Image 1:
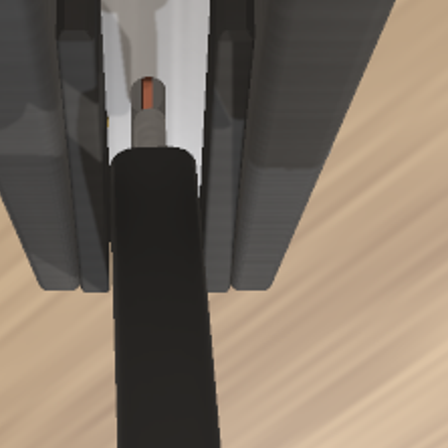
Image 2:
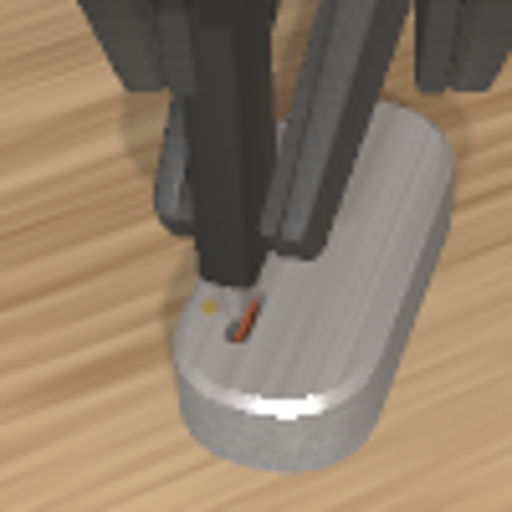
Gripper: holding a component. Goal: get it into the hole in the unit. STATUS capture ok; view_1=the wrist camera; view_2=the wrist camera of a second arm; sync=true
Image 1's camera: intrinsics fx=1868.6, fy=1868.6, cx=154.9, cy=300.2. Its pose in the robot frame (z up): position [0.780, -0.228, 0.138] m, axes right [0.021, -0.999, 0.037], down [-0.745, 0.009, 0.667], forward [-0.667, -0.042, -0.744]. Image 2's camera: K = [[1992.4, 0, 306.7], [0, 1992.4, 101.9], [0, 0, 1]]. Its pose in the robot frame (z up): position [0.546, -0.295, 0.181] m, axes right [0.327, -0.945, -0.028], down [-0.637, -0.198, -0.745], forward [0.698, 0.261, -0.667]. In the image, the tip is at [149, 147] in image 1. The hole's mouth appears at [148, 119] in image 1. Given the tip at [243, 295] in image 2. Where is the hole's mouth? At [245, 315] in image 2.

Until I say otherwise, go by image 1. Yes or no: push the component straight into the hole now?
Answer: Yes. It's lined up and straight, so push it straight in.
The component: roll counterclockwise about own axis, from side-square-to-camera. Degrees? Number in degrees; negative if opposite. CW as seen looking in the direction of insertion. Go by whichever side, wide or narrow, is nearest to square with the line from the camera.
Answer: -3
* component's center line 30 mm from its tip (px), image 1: [164, 405]
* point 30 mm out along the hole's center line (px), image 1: [162, 368]
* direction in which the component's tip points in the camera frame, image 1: [-0.04, -0.67, 0.74]
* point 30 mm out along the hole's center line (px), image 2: [231, 121]
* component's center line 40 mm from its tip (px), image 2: [223, 22]
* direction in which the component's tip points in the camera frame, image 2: [0.03, 0.74, 0.67]
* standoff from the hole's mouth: 3.6 mm
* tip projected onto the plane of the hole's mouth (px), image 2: [244, 316]
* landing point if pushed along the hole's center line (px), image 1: [148, 121]
